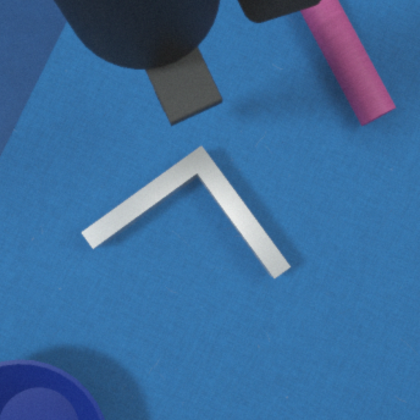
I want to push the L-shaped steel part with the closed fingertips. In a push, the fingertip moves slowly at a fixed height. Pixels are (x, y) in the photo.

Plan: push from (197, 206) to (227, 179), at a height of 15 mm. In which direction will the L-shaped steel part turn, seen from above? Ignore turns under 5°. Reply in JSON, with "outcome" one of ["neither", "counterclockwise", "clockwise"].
{"outcome": "neither"}
